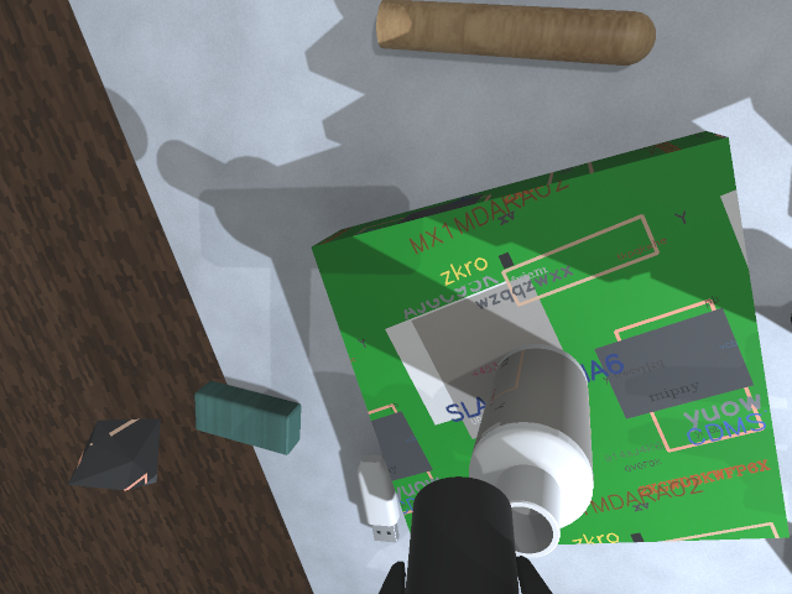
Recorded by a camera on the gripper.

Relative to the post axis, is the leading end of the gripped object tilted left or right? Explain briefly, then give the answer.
Leading end at (461, 509)
10 mm back along its center line: (461, 547)
If it were straight, that would be at (453, 540)
The difference has a component of 9.1 px right
At about 4.68 px/mm, that's 9.1 / 4.68 = 1.9 mm
Its back end leans asin(1.9 / 10) = 11° that way, so its leading end points left
Answer: left
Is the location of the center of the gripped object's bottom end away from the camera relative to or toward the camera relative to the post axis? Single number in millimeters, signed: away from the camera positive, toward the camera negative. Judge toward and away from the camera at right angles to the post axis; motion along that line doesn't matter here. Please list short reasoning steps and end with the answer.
Leading end at (461, 509), post at (523, 530)
Gap along the axis ≈ 6.6 mm
Pushed straight on, it lands at (466, 491)
Its miss has a component of 22.6 px toward the camera
Scale that way ≈ 3.3 px/mm
Offset = 22.6 / 3.3 = 6.8 mm
Answer: -6.8
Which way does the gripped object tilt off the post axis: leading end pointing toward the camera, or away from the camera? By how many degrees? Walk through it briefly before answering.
If it were straight, the gripped object would be seen about 41° from end-on
It's seen about 52° from end-on
Its back end leans 52 - 41 = 11° away from the camera, so its leading end points toward the camera
Answer: toward, 11°
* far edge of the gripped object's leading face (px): (456, 539)
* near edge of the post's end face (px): (529, 502)
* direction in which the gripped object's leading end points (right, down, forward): [0.11, -0.51, 0.85]
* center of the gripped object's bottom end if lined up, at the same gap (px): (521, 550)
